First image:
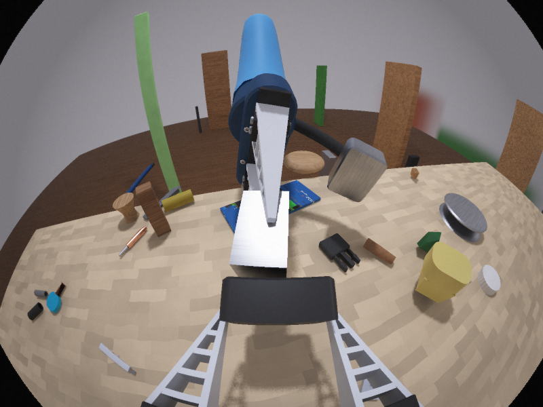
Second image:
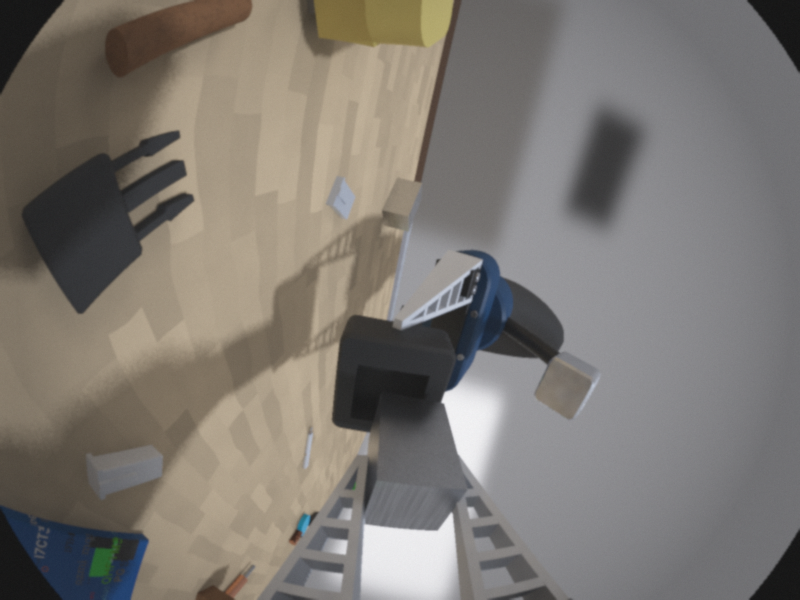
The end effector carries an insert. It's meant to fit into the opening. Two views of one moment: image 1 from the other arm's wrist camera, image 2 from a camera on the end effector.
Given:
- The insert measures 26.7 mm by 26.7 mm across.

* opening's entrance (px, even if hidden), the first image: [274, 288]
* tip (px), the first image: [260, 274]
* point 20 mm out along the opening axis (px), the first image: [274, 255]
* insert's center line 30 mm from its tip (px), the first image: [265, 225]
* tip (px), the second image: [405, 421]
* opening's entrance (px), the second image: [387, 398]
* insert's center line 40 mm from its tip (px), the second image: [410, 496]
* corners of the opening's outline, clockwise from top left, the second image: [357, 364], [430, 376], [414, 426], [350, 417]
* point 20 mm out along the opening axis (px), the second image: [387, 431]
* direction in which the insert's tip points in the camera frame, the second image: [-0.04, -0.27, 0.96]
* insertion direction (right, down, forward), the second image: [-0.04, -0.33, 0.94]
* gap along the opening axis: 5.2 mm
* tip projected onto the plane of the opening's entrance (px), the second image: [404, 413]
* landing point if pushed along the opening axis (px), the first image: [260, 284]

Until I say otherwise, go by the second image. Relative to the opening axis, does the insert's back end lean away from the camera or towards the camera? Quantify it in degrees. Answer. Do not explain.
towards, 4°

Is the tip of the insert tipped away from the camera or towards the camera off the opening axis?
away

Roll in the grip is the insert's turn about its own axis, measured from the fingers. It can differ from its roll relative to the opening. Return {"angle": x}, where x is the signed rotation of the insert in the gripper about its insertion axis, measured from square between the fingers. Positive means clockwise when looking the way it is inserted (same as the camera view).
{"angle": 14}

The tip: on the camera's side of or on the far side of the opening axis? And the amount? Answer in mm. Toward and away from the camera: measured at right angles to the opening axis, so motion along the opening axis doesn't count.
far side, 8.9 mm

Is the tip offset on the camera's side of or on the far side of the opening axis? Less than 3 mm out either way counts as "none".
far side

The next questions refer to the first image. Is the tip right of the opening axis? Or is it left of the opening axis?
left

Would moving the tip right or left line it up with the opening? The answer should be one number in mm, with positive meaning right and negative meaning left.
+7.4
